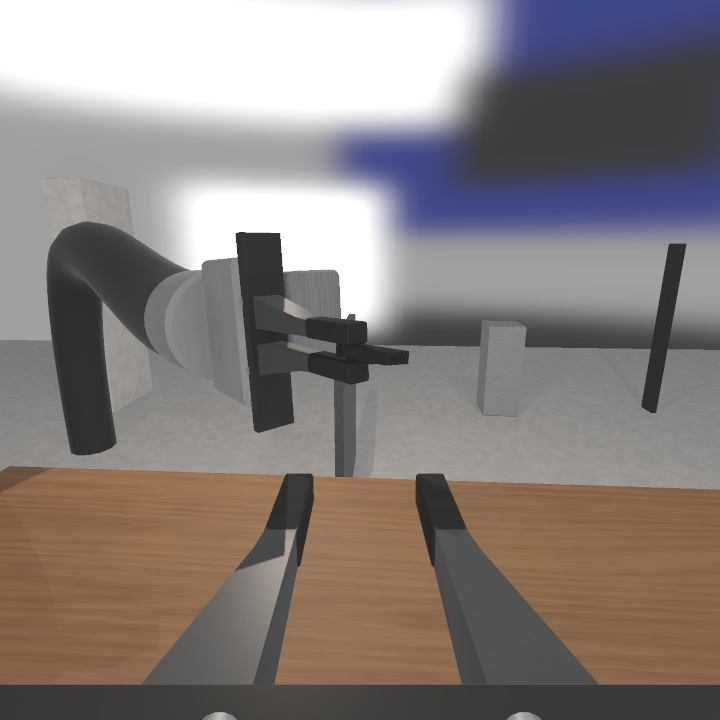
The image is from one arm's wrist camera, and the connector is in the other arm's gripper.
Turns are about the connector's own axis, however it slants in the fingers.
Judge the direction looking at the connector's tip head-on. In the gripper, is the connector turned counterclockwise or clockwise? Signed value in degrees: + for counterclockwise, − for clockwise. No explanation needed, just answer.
-7
